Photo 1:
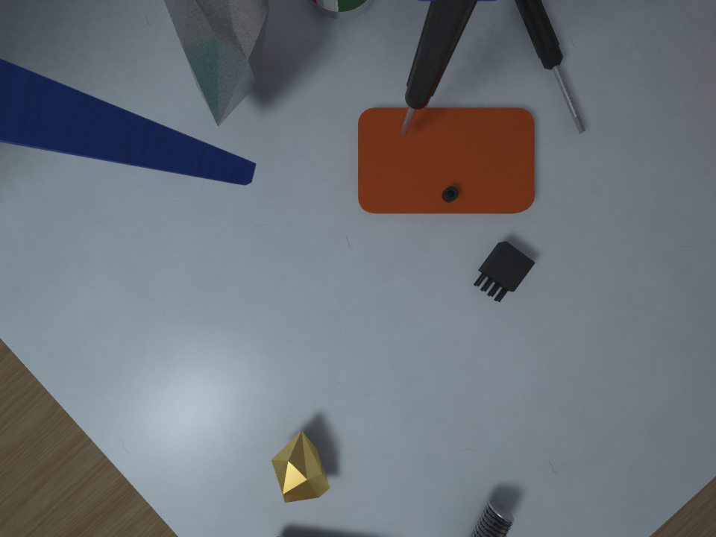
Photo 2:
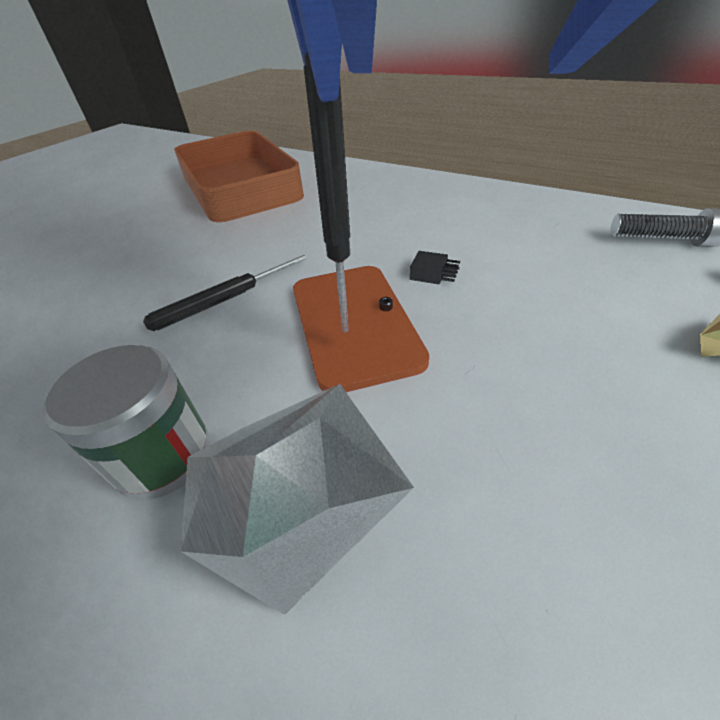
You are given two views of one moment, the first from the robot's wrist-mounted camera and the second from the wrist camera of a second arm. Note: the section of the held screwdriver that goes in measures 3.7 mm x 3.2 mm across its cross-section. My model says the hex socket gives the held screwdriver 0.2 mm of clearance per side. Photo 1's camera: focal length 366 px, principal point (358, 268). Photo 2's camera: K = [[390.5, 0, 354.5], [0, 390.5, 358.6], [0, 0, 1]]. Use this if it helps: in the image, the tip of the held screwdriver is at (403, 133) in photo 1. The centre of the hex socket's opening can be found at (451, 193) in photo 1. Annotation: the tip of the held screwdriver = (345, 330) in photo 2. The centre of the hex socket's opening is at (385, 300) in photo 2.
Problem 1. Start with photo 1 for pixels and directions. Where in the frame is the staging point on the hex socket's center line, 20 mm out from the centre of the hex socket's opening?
(461, 185)
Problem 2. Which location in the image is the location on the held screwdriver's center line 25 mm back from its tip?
(410, 115)
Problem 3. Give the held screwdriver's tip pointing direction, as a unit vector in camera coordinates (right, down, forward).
[-0.01, -0.01, 1.00]
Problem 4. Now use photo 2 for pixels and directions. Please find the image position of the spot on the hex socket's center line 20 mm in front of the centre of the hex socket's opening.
(385, 271)
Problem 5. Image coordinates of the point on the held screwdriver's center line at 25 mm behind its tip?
(342, 291)
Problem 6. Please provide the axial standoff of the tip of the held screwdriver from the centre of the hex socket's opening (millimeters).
8.0
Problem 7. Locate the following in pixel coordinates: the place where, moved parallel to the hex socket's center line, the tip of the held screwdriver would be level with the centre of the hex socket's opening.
(346, 341)
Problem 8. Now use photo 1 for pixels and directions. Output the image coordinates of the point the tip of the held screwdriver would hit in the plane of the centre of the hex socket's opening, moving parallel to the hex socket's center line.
(401, 138)
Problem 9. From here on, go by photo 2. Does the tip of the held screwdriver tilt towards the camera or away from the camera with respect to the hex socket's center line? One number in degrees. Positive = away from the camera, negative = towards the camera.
-0.8
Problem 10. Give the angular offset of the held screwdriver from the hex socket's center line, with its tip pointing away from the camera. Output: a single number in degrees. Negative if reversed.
-0.8
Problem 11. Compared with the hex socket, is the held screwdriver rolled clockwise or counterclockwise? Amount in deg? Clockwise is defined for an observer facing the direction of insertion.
Hard to tell from this view: somewhere between 7.0° clockwise and 29.0° counterclockwise. I'd look again from closer, or from another side.
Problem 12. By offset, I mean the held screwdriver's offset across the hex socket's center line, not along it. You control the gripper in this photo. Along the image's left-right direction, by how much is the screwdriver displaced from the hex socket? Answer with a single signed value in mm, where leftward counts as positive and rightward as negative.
+23.9 mm
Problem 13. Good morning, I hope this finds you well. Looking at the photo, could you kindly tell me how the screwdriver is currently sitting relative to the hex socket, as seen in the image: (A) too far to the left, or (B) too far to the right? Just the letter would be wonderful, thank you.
A
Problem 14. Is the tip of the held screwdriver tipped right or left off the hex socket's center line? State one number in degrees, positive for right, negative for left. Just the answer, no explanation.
-1.0
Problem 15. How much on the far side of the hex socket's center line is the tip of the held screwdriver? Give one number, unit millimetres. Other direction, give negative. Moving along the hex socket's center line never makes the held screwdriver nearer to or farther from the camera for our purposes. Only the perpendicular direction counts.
-35.3
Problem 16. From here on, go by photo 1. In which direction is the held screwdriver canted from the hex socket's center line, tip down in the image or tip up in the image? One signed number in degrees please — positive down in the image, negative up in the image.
-1.1
